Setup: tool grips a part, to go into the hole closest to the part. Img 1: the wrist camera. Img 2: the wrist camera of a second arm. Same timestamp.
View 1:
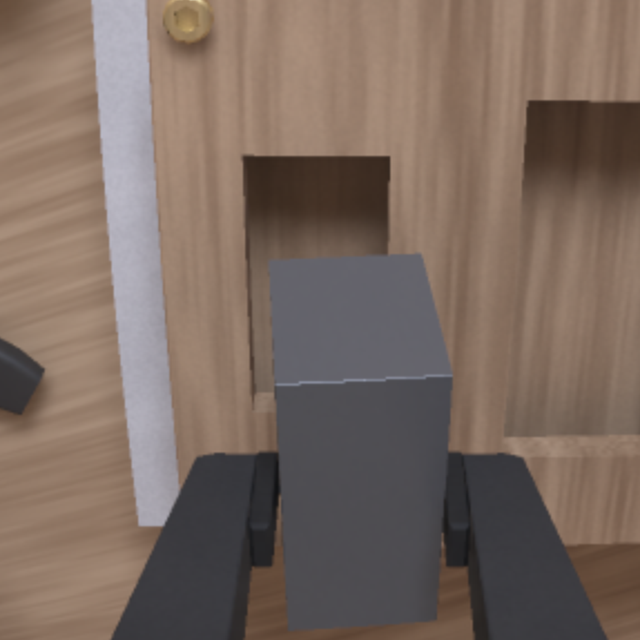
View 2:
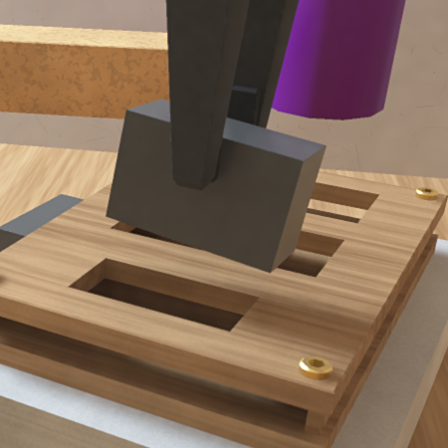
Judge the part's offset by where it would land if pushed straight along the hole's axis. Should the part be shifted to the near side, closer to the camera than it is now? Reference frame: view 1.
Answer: Yes

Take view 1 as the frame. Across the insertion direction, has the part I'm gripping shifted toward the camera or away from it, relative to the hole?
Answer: It has shifted away from the camera.

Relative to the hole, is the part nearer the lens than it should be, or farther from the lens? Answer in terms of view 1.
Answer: Farther

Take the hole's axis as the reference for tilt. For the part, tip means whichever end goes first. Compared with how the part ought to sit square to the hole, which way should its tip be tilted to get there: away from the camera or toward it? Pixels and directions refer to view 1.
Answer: Away from the camera

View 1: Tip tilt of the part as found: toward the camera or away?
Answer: As found, the tip is tilted 5.7° toward the camera.

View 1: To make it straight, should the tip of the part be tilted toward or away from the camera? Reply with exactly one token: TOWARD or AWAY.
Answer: AWAY

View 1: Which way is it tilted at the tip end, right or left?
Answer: left

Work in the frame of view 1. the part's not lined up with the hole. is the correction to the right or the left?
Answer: to the left

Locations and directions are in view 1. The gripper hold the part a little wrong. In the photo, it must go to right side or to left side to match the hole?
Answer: Left side

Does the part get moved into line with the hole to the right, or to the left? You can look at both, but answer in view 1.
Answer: left
